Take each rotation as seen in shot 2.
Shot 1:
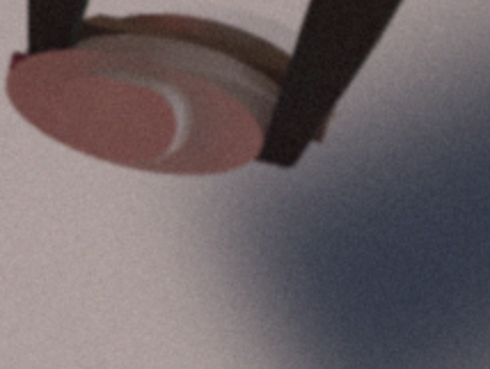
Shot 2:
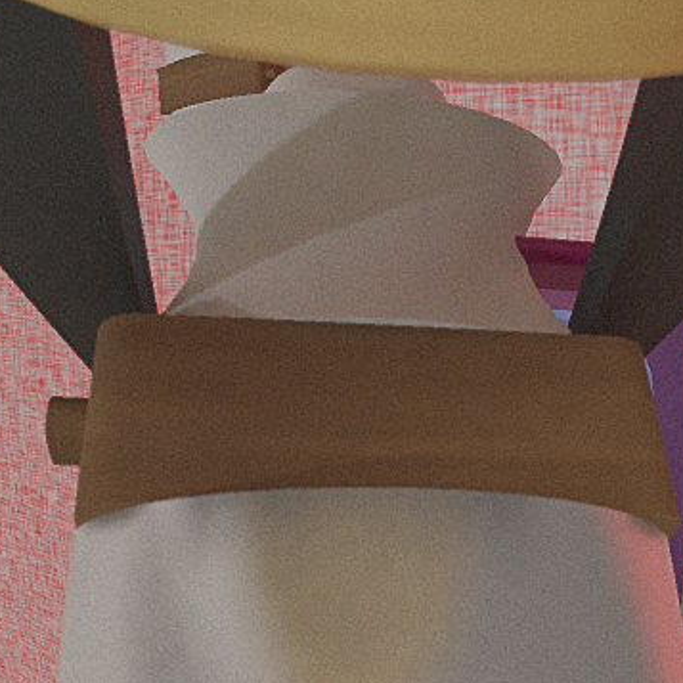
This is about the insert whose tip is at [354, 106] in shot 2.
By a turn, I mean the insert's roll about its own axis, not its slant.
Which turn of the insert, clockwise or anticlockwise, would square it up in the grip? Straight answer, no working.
Anticlockwise

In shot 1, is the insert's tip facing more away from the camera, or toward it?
Toward
